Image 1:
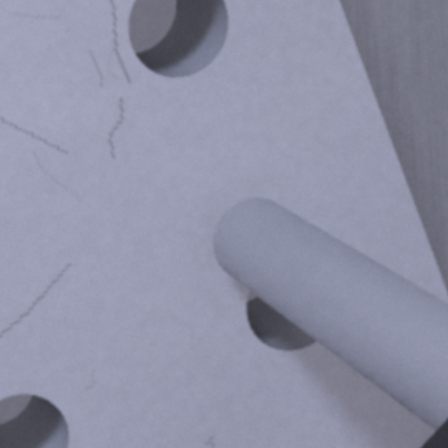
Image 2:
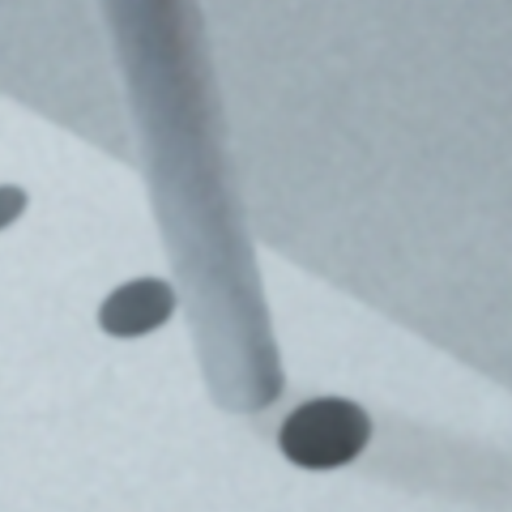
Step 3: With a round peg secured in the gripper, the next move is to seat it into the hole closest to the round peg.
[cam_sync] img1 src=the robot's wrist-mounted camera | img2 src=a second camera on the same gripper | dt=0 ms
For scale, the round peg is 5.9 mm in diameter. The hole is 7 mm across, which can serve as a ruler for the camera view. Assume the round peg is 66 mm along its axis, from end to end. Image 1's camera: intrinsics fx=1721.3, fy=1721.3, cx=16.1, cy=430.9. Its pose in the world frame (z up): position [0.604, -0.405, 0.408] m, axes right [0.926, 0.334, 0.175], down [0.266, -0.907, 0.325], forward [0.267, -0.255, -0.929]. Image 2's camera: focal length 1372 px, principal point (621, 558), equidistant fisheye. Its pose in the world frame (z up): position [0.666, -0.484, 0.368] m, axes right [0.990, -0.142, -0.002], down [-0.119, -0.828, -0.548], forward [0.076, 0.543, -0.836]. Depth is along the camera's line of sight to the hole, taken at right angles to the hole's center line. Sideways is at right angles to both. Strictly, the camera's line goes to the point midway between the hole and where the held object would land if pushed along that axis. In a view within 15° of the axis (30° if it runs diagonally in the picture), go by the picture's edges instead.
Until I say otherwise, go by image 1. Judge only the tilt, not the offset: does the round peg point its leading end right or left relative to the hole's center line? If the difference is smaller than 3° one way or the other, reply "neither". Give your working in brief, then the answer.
Leading end at (251, 238)
30 mm back along its center line: (434, 360)
If it were straight, that would be at (420, 361)
The difference has a component of 14.6 px right
At about 17.58 px/mm, that's 14.6 / 17.58 = 0.8 mm
Its back end leans asin(0.8 / 30) = 2° that way, so its leading end points left
Answer: neither

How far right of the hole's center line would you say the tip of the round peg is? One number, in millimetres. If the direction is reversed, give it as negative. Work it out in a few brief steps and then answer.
Leading end at (251, 238), hole at (292, 304)
Gap along the axis ≈ 1.7 mm
Pushed straight in, it lands at (244, 233)
Its miss has a component of 52.1 px left
Scale that way ≈ 13.42 px/mm
Offset = 52.1 / 13.42 = 3.9 mm
Answer: -3.9

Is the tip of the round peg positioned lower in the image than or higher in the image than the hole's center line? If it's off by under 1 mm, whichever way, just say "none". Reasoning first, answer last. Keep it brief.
Leading end at (251, 238), hole at (292, 304)
Gap along the axis ≈ 1.7 mm
Pushed straight in, it lands at (244, 233)
Its miss has a component of 73.8 px up in the image
Scale that way ≈ 13.62 px/mm
Offset = 73.8 / 13.62 = 5.4 mm
Answer: Higher
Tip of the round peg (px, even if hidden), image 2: (246, 387)
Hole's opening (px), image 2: (324, 432)
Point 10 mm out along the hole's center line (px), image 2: (299, 339)
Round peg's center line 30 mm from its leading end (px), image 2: (158, 48)
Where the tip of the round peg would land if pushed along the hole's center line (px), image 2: (251, 402)
